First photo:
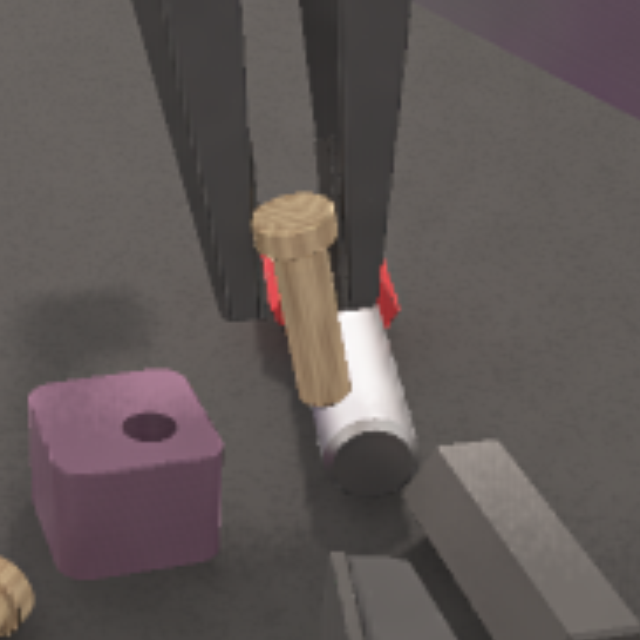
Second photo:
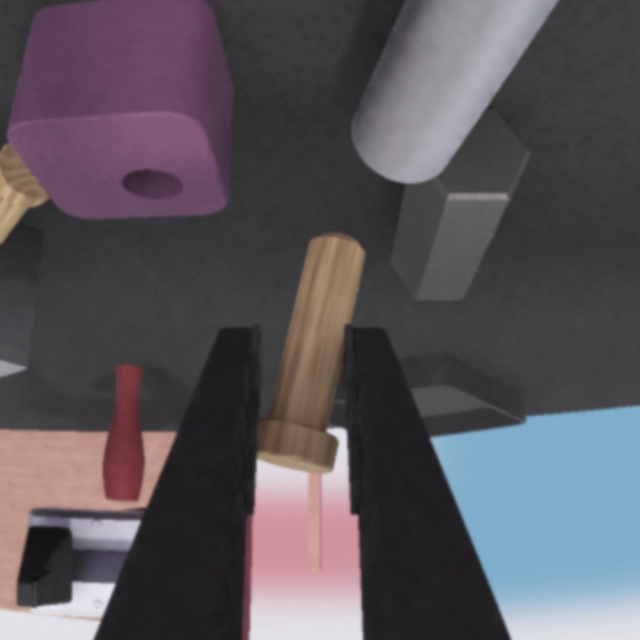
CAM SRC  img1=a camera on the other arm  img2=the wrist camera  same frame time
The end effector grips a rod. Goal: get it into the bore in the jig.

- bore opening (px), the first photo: x=149, y=427
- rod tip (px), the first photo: x=326, y=397
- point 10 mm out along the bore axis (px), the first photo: x=149, y=387
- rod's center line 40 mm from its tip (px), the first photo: x=296, y=236
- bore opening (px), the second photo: x=152, y=184
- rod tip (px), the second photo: x=339, y=240
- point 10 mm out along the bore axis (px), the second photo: x=148, y=230
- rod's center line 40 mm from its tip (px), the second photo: x=294, y=434
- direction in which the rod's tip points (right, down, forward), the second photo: [0.22, -0.88, 0.42]
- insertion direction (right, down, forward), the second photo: [0.00, -0.90, 0.43]
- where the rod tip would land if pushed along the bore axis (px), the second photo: x=338, y=203
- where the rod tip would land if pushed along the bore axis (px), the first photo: x=324, y=430

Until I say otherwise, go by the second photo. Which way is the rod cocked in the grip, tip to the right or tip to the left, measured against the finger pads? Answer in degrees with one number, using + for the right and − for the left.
13

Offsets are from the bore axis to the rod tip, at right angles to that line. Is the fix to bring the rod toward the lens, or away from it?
Toward the lens, 5.5 mm.

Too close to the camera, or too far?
Too far.

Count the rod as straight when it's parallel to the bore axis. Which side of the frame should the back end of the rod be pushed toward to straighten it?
Right

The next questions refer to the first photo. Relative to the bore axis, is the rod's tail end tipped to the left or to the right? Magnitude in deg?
left, 12°

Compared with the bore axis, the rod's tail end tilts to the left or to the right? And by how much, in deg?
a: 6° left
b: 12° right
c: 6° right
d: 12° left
d
